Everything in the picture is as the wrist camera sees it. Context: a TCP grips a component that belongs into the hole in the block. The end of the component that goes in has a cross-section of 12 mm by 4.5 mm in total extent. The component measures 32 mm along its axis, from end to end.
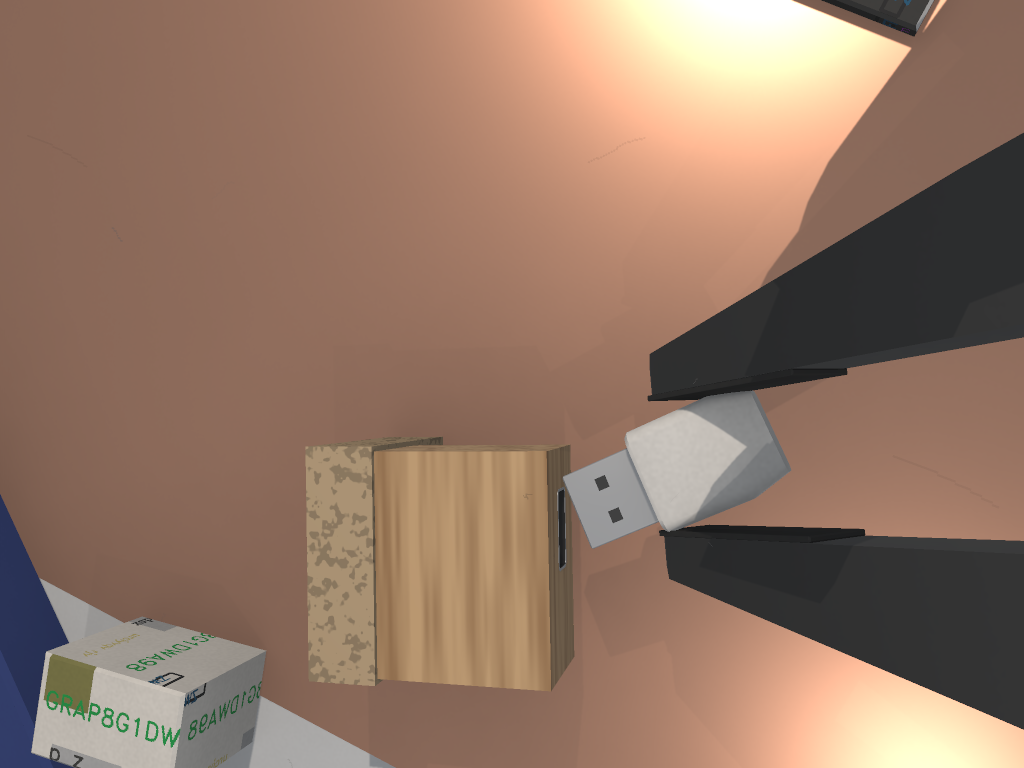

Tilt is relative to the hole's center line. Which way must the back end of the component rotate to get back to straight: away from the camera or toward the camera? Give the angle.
Away from the camera, 9°

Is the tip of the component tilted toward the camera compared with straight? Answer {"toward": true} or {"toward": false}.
{"toward": false}

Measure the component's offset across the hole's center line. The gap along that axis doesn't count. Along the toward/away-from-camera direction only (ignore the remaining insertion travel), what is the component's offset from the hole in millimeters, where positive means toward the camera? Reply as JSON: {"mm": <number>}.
{"mm": 7.6}

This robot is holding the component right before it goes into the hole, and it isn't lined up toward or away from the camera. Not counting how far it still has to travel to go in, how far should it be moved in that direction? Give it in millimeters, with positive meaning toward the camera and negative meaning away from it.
-7.6 mm

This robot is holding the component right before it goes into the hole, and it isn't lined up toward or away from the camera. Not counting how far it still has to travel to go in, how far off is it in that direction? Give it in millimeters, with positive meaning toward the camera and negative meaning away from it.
+7.6 mm

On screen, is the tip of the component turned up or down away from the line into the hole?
down

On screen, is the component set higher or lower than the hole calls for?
higher

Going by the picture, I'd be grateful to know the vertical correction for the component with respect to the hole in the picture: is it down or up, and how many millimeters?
Down, 2.7 mm

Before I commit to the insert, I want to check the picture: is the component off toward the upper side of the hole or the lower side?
It's off toward the upper side in the picture.
